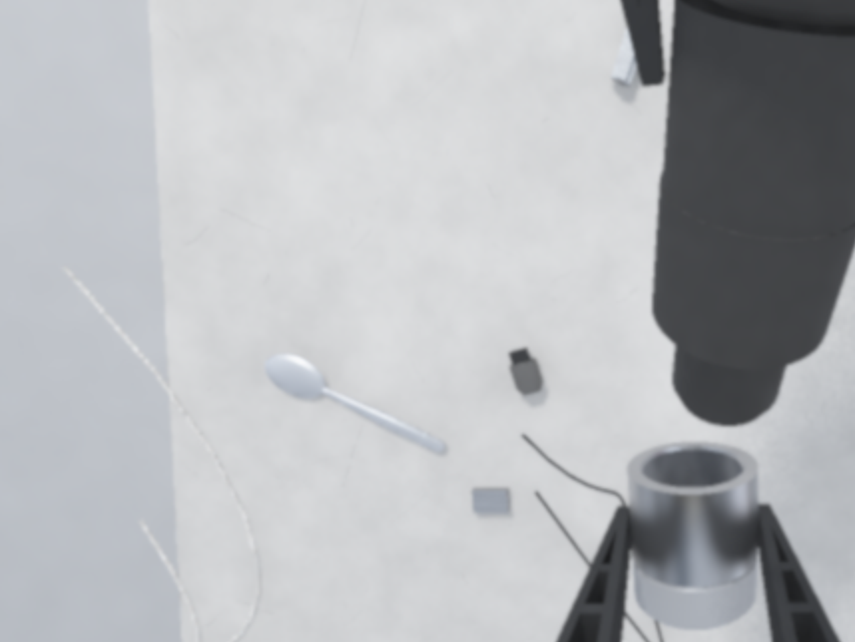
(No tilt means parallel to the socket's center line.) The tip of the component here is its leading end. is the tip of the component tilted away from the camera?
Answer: yes

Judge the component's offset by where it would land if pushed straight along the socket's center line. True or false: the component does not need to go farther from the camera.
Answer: False

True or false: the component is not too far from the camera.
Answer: True

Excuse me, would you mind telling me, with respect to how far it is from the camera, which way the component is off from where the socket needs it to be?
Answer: Too near the camera

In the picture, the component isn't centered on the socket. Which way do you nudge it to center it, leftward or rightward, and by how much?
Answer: Leftward, 8 mm

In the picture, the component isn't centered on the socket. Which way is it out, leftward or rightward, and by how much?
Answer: Rightward, 8 mm

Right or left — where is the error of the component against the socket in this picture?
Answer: Right

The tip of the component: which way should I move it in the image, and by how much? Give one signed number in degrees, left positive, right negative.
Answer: -7°

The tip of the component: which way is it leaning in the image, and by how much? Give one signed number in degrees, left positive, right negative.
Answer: 7°
